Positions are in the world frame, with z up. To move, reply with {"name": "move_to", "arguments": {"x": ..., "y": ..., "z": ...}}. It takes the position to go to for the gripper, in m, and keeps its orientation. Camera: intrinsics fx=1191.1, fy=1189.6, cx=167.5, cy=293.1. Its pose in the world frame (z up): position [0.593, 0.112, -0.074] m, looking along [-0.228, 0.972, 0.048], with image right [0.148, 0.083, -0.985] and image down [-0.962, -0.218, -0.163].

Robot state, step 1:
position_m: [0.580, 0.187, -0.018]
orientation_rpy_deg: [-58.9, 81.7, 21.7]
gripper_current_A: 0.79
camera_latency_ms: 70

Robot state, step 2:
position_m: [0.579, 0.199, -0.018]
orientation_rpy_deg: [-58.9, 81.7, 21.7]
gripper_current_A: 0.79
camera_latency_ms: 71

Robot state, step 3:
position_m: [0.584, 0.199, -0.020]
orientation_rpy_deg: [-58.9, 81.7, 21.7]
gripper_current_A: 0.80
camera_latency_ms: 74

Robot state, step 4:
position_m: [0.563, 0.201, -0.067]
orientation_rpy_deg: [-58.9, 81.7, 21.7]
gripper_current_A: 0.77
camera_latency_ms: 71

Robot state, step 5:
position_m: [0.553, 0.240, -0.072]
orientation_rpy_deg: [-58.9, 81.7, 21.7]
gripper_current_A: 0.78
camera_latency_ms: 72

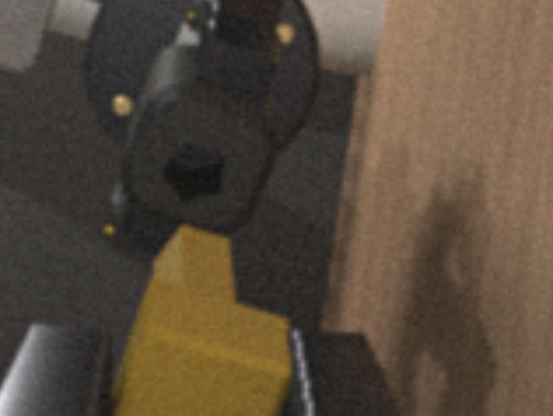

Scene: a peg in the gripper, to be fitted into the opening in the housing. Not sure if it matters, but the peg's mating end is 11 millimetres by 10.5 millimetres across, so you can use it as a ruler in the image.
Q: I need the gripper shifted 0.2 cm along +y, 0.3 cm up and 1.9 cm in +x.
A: {"name": "move_to", "arguments": {"x": 0.572, "y": 0.242, "z": -0.069}}

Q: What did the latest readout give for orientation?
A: [-58.9, 81.7, 21.7]

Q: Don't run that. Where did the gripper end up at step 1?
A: [0.580, 0.187, -0.018]

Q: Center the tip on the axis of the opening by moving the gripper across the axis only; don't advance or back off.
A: {"name": "move_to", "arguments": {"x": 0.547, "y": 0.241, "z": -0.072}}
